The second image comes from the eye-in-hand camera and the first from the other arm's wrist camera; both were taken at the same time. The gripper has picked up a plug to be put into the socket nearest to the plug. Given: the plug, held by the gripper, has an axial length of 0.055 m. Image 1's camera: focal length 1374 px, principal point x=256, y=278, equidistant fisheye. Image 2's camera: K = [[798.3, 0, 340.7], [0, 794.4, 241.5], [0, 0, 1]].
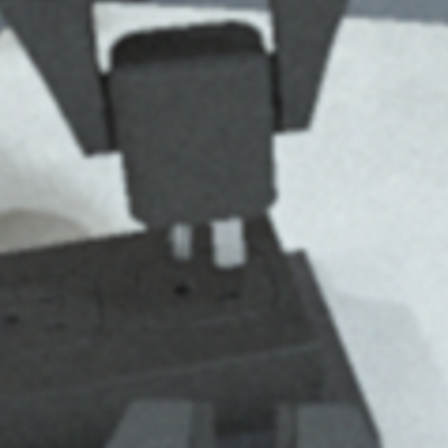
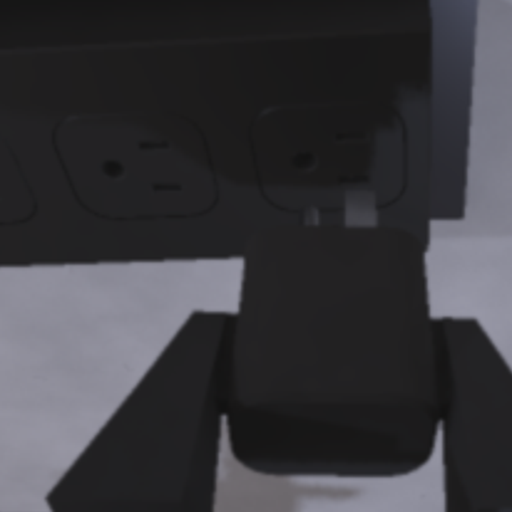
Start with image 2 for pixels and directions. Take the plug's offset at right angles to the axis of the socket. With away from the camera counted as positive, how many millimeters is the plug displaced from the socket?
4.2 mm
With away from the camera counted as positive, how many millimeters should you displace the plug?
-4.2 mm
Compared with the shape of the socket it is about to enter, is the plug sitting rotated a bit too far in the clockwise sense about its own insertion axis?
Yes
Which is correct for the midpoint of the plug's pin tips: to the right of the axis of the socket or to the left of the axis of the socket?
Right
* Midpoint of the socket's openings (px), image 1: x=205, y=285
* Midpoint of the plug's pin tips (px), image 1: x=207, y=252
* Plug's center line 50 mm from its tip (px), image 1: x=188, y=67
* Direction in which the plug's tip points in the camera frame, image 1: [0.07, 0.82, 0.57]
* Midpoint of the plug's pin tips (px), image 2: x=335, y=213
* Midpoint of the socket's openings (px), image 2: x=330, y=160
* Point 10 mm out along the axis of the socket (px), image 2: x=329, y=191
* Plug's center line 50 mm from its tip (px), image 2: x=332, y=414
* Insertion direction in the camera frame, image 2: [0.01, -0.73, 0.69]
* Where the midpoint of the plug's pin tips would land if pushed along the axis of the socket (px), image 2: x=336, y=174
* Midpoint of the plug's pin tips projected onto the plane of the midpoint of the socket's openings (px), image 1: x=212, y=294
